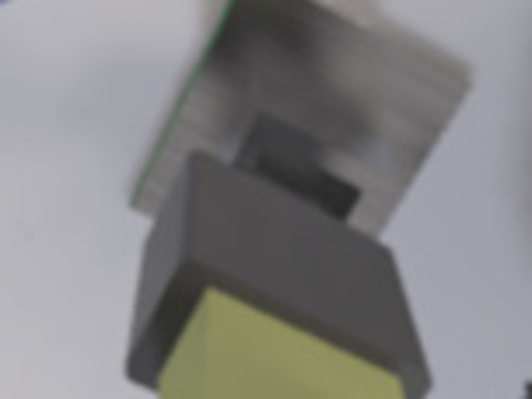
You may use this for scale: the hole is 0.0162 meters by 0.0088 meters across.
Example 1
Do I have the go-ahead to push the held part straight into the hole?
Not yet. Move the held part 5.6 mm right and 3.3 mm away from the camera. Then push it straight in.
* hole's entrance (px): (303, 191)
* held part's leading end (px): (265, 202)
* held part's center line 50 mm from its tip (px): (278, 373)
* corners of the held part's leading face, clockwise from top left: (233, 159), (319, 203), (296, 243), (211, 200)
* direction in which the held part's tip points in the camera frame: [-0.01, -0.57, 0.82]
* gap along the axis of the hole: 11.3 mm
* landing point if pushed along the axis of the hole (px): (263, 174)
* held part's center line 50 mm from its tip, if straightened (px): (278, 372)
